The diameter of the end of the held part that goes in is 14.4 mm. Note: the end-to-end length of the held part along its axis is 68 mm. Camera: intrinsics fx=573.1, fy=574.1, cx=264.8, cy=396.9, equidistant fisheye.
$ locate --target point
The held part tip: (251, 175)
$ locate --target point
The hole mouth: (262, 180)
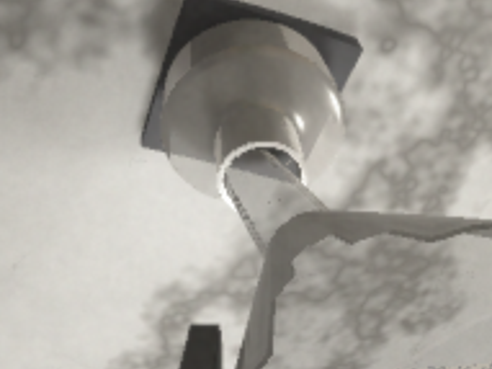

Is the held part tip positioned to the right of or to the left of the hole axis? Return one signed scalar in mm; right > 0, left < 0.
-2.3
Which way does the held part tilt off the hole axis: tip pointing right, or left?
Left
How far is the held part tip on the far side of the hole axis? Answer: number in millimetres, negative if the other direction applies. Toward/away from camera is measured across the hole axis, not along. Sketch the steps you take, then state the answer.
Tip at (251, 175), hole at (262, 180)
Gap along the axis ≈ 17.5 mm
Pushed straight in, it lands at (245, 133)
Its miss has a component of 48.6 px to the near side
Scale that way ≈ 3.72 px/mm
Offset = 48.6 / 3.72 = 13.1 mm
So: -13.1
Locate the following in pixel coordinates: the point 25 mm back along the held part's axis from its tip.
(307, 248)
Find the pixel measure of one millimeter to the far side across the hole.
3.5
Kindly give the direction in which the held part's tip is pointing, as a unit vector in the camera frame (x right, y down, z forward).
[-0.39, -0.74, 0.55]
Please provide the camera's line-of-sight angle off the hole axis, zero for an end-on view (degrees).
33
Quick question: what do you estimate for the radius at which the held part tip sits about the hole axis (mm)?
13.3
